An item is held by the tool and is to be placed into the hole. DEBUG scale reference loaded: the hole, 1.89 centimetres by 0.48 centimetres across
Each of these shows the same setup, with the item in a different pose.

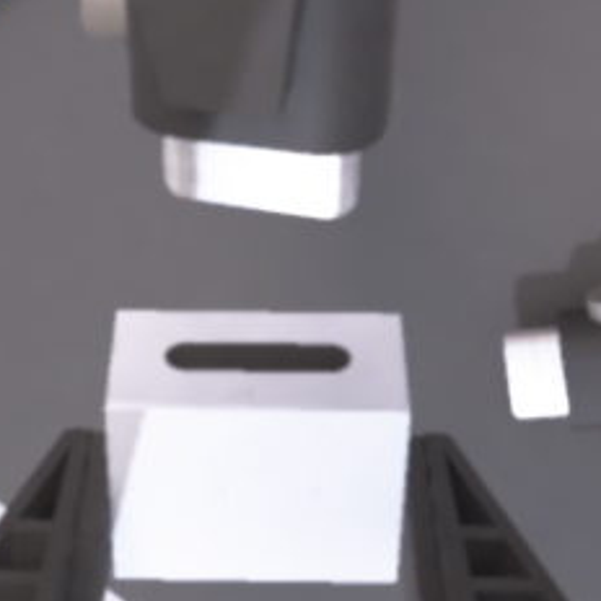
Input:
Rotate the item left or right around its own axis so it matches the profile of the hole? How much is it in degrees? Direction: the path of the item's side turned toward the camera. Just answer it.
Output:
right, 12 degrees
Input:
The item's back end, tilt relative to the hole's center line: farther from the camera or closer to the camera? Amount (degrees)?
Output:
closer, 3 degrees
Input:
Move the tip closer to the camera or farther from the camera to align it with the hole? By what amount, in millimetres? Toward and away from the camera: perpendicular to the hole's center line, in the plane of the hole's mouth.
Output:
0.0 mm
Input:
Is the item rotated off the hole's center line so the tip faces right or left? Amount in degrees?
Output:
0 degrees
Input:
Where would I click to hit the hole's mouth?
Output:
[257, 357]
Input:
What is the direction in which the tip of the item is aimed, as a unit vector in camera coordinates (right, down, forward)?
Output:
[0.01, 0.78, 0.63]

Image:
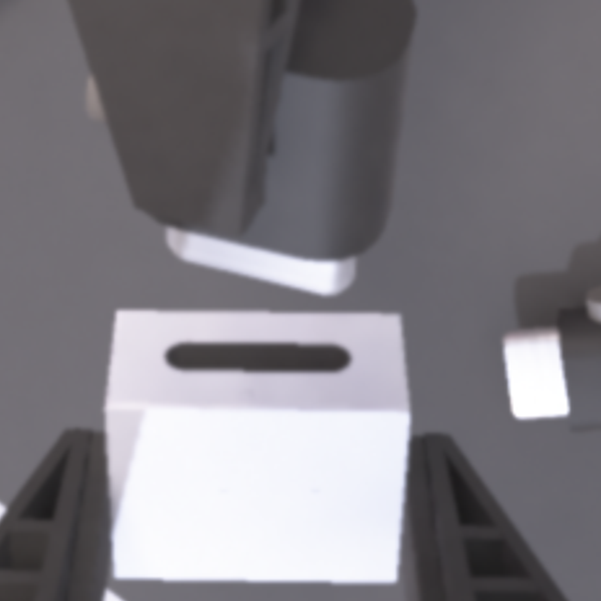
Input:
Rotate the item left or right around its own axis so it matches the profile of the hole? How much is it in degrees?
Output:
right, 16 degrees
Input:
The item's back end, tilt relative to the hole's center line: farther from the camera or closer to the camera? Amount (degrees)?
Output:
closer, 13 degrees
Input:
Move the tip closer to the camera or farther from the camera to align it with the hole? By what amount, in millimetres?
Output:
farther, 1.8 mm
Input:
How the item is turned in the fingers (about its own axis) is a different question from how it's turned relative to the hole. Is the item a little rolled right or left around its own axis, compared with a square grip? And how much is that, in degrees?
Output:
right, 8 degrees
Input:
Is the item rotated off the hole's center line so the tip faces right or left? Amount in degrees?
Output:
left, 1 degree
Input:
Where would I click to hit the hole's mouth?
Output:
[257, 357]
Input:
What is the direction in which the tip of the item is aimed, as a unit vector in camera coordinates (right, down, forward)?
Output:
[-0.01, 0.65, 0.76]

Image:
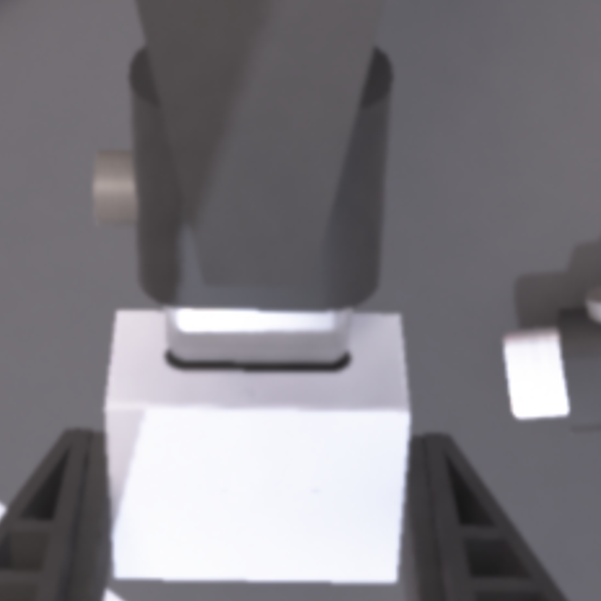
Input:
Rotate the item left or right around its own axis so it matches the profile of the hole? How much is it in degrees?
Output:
0 degrees
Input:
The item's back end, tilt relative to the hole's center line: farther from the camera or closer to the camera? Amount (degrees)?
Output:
0 degrees
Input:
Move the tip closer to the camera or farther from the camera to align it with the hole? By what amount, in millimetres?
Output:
0.0 mm
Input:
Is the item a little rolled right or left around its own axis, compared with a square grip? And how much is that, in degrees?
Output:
0 degrees
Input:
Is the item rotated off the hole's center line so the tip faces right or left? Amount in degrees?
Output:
0 degrees
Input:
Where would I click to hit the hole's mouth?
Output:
[257, 357]
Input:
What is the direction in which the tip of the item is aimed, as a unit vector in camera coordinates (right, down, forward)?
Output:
[0.01, 0.81, 0.59]

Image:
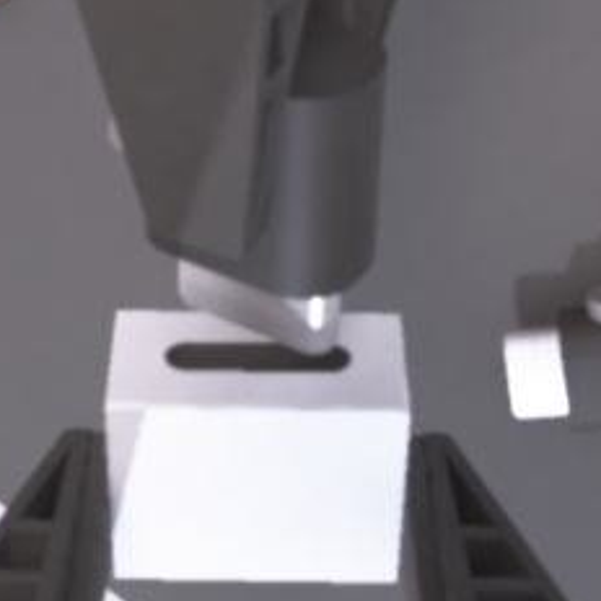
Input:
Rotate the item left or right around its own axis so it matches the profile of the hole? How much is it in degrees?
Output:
right, 32 degrees
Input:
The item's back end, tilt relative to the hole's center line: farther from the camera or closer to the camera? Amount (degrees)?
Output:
0 degrees
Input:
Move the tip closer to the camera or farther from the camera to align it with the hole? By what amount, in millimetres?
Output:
closer, 4.0 mm
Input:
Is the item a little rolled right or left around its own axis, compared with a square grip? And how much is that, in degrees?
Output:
left, 6 degrees
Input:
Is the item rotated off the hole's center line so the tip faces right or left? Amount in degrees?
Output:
0 degrees
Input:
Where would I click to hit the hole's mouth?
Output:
[257, 357]
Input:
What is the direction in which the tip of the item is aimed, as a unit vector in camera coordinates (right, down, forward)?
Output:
[0.01, 0.81, 0.59]

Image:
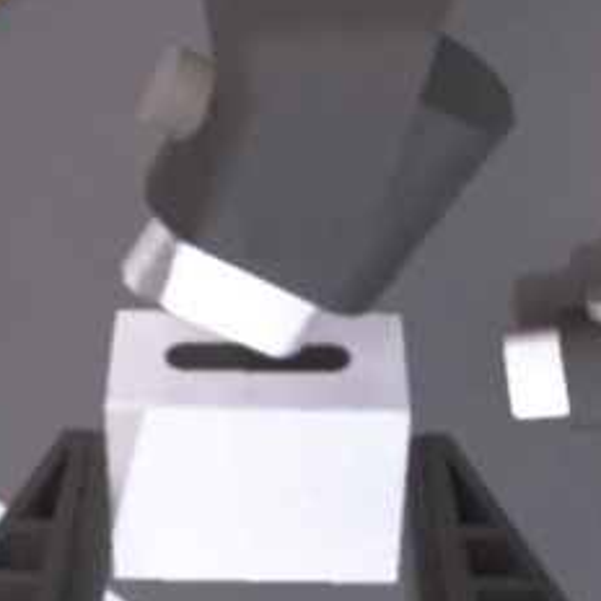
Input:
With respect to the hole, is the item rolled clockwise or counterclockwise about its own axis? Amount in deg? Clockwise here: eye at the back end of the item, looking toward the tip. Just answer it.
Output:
0 degrees
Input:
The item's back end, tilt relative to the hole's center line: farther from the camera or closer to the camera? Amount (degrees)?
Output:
closer, 1 degree
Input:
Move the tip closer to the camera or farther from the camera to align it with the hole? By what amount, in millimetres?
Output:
farther, 9.3 mm
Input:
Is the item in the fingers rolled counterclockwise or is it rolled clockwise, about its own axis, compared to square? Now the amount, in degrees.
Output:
0 degrees
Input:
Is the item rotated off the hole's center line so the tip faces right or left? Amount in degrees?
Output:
left, 29 degrees
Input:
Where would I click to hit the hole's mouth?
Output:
[257, 357]
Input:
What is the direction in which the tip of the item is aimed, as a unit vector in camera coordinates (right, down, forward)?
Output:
[-0.48, 0.70, 0.53]

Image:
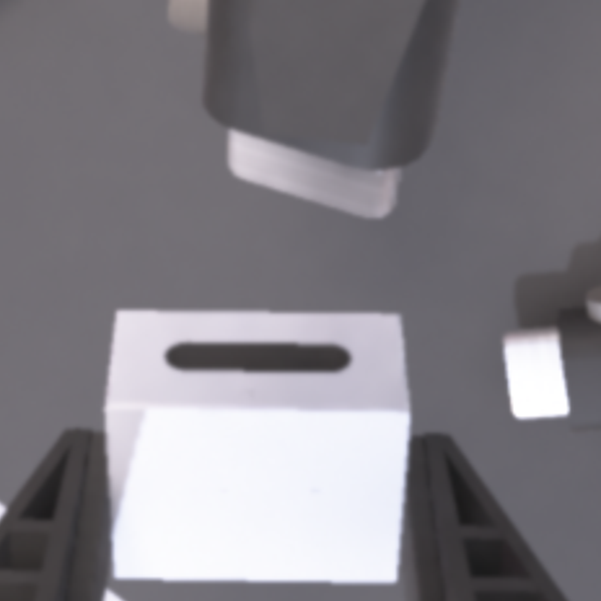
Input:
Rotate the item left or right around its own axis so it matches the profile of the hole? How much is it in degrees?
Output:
right, 22 degrees
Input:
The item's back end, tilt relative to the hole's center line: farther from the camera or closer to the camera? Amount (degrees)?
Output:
closer, 7 degrees
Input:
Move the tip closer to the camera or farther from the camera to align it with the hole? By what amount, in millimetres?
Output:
closer, 14.4 mm
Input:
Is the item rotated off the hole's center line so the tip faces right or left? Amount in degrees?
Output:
left, 4 degrees
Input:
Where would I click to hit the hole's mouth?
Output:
[257, 357]
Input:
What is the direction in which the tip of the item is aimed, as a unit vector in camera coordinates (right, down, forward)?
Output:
[-0.05, 0.73, 0.68]

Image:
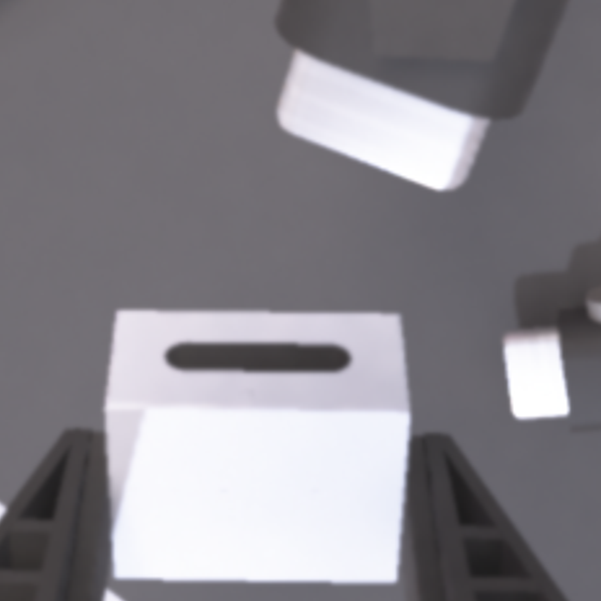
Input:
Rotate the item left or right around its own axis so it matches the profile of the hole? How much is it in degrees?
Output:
right, 15 degrees
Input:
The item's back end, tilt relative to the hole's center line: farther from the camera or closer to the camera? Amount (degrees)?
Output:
farther, 3 degrees
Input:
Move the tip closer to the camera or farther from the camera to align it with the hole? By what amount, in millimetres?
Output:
farther, 0.1 mm
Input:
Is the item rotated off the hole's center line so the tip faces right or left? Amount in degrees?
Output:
left, 15 degrees
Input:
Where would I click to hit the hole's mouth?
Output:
[257, 357]
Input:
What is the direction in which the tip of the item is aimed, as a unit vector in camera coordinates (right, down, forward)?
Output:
[-0.25, 0.80, 0.55]

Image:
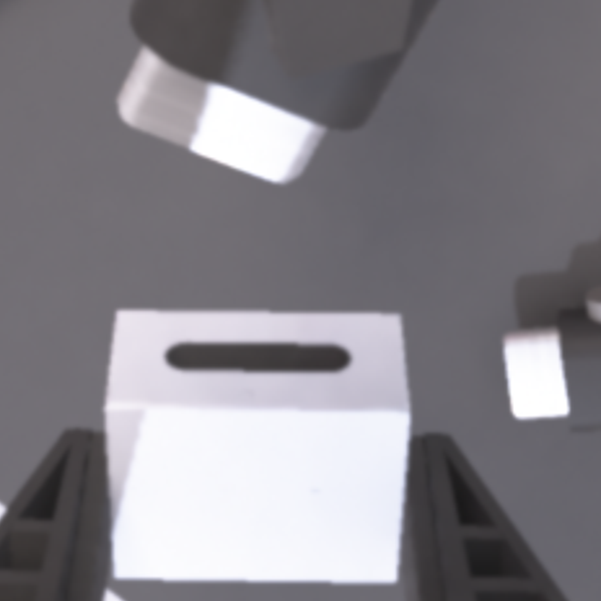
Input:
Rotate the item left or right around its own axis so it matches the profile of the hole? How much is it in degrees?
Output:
0 degrees
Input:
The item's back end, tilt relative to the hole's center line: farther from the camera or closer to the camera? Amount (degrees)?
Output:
closer, 3 degrees
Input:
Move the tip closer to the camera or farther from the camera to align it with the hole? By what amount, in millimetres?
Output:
closer, 0.4 mm
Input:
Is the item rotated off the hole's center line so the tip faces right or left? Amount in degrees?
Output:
left, 24 degrees
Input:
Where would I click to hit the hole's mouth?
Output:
[257, 357]
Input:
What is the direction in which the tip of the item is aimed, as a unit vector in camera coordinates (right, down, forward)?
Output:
[-0.40, 0.71, 0.58]
